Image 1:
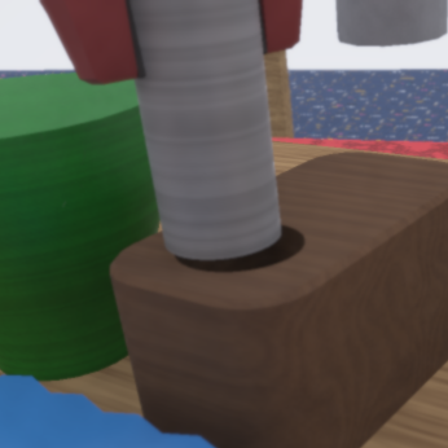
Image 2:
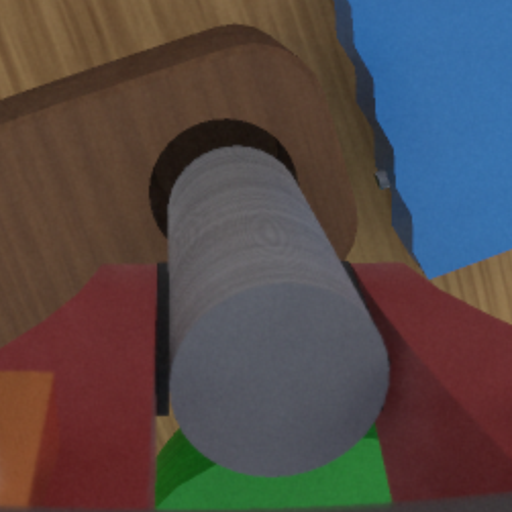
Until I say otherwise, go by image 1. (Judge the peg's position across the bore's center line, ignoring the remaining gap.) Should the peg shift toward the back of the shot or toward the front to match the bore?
Toward the front
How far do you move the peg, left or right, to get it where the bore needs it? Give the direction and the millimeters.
2.4 mm right
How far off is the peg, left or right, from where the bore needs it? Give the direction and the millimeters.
2.4 mm left
